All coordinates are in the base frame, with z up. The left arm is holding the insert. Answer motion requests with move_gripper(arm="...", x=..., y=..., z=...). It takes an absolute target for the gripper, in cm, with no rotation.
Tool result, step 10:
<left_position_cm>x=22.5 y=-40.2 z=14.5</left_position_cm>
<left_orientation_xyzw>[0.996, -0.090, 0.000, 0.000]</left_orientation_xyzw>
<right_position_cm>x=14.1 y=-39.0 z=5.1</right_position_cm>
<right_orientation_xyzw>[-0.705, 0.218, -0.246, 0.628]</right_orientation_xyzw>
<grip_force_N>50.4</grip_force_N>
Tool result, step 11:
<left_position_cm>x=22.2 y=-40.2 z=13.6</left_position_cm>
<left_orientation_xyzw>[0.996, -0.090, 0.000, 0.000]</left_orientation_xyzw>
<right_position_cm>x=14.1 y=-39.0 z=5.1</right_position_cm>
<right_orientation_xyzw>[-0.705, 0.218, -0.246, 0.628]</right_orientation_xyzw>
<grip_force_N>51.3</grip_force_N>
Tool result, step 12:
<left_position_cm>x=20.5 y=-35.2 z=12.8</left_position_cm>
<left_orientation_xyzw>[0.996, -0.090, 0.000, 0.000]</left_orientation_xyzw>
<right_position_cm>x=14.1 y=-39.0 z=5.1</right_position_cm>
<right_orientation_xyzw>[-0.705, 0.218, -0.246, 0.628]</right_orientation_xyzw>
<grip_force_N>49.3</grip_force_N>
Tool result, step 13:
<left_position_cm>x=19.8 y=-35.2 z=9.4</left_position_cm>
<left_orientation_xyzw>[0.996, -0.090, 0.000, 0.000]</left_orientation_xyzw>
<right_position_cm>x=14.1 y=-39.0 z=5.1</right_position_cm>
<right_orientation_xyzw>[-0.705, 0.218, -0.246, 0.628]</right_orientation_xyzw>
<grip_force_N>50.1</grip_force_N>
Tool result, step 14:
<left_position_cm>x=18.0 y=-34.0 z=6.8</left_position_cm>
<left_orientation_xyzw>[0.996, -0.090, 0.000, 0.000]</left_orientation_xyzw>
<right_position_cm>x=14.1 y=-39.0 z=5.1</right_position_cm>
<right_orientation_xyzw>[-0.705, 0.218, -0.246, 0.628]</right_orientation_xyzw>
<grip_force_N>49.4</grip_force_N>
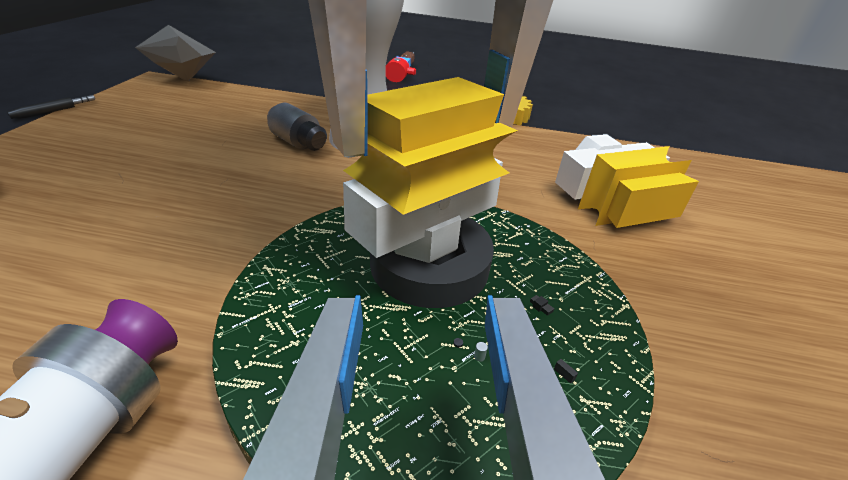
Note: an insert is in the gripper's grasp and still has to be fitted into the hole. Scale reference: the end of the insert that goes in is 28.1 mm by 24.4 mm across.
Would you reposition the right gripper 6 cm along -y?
move_gripper(arm="right", x=14.1, y=-45.0, z=5.1)
